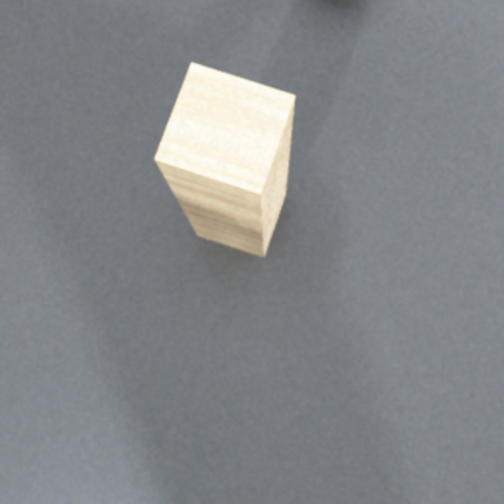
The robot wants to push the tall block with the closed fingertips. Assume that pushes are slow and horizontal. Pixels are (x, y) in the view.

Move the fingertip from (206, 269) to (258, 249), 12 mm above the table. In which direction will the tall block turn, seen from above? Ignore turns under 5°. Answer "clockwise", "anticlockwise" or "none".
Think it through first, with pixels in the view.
In the view, it goes mostly right.
The center of mass is at (235, 180). Projected to the push's height, it's at (240, 208).
The push's line passes below the center of mass.
Pushing right, below the center of mass, turns it counterclockwise.
Answer: anticlockwise
